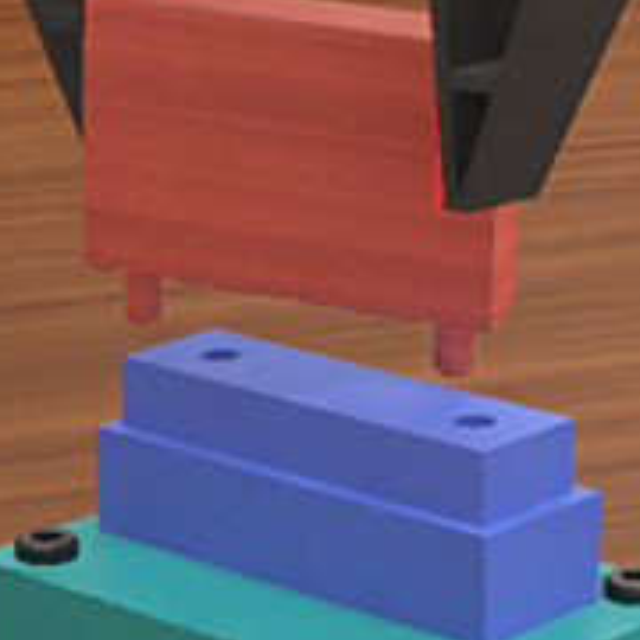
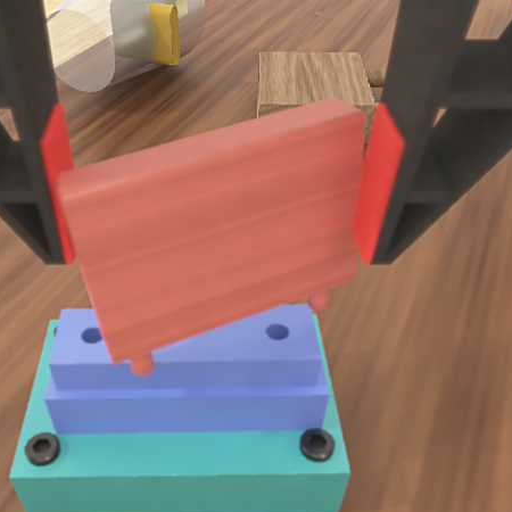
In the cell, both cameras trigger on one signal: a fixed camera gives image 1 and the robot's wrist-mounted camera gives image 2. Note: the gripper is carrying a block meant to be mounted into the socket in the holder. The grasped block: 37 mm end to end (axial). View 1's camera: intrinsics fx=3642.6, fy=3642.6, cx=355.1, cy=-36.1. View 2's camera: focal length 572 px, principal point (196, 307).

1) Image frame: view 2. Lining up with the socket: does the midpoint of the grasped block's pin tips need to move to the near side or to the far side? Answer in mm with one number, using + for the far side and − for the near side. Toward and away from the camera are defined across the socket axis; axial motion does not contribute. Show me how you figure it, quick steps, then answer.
View 2: leading end at (234, 336), socket at (185, 333)
View 1: leading end at (295, 345), socket at (341, 386)
Let g be the gap along the axis, d the offset away from view 2's camera, and s the offset to the right in view 2
s ≈ 9.1 mm
In view 2 it looks -1.2 mm out along the axis: 0.69 g + 0.72 d - 0.04 s = -1.2
In view 1 it looks 4.3 mm out along the axis: 0.96 g - 0.22 d + 0.19 s = 4.3
Solving: g = 2.0 mm, d = -3.1 mm
Final answer: 3.1
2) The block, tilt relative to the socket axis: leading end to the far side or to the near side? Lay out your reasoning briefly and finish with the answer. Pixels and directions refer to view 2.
Leading end at (234, 336)
30 mm back along its center line: (216, 186)
If it were straight, that would be at (238, 194)
The difference has a component of 9.4 px to the far side
At about 3.74 px/mm, that's 9.4 / 3.74 = 2.5 mm
Its back end leans asin(2.5 / 30) = 5° that way, so its leading end points to the near side
Final answer: near side
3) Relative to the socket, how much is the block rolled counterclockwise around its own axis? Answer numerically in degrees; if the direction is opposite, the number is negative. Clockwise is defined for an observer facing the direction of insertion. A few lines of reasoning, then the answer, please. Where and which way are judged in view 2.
Across its leading end, its midline runs from (133, 373) to (327, 302)
Matched to the socket, that would run from (129, 346) to (342, 326)
So it's rolled about 21° counterclockwise
Final answer: 21
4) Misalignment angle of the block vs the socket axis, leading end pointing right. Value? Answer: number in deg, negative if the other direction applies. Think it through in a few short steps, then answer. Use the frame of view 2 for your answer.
Leading end at (234, 336)
30 mm back along its center line: (216, 186)
If it were straight, that would be at (238, 194)
The difference has a component of 20.8 px left
At about 6.85 px/mm, that's 20.8 / 6.85 = 3.0 mm
Its back end leans asin(3.0 / 30) = 6° that way, so its leading end points right
Final answer: 6
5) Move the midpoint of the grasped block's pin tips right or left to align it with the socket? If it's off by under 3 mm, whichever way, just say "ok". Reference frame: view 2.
left
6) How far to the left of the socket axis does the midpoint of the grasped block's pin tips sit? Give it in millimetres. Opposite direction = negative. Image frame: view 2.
-9.1
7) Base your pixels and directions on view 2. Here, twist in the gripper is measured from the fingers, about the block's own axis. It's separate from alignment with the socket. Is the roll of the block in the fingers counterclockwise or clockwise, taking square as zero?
counterclockwise
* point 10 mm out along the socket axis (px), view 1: (342, 291)
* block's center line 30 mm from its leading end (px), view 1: (301, 74)
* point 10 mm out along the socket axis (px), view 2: (182, 293)
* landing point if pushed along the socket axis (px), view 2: (234, 344)
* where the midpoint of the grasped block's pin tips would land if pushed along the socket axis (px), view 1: (295, 363)
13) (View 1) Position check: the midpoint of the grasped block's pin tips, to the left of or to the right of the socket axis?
left
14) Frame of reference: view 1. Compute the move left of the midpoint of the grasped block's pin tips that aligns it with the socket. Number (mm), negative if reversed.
-4.8
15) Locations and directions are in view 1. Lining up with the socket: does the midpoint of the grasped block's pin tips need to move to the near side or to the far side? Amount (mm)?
near side, 8.3 mm
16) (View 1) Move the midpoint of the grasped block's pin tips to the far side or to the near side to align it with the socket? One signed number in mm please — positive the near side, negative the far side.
8.3
